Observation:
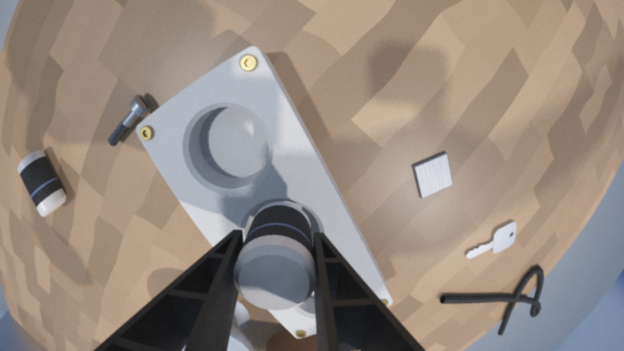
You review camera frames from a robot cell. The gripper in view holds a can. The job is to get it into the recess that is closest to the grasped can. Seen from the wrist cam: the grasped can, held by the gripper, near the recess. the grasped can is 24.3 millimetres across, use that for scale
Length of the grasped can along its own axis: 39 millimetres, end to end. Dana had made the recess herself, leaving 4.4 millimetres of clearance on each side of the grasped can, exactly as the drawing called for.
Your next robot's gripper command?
Tilt the can's rear end 6.3° away from the viewer, pivoting on its leading end. Move the can 5.6 mm away from the viewer. Then slide it straight in.
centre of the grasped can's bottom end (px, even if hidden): x=281, y=227
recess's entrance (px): x=281, y=237
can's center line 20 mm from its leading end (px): x=278, y=251
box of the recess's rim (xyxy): [244, 203, 320, 266]
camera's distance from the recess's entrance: 11.4 cm
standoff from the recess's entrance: 1.3 mm
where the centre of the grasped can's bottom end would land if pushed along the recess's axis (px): x=281, y=226
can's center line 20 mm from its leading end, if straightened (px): x=278, y=256
